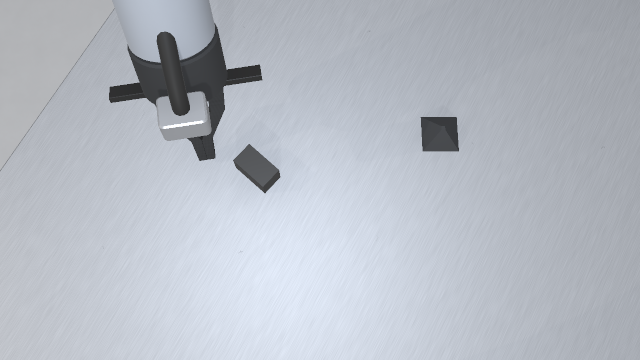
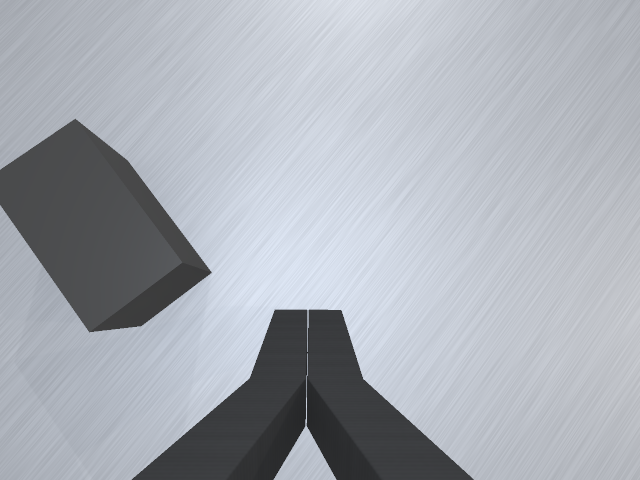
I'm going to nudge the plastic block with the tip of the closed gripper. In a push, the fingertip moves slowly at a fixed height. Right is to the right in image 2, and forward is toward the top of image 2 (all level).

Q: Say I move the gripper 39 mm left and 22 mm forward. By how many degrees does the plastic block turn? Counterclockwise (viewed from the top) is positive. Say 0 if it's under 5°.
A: 11

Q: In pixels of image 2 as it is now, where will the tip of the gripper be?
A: [146, 237]
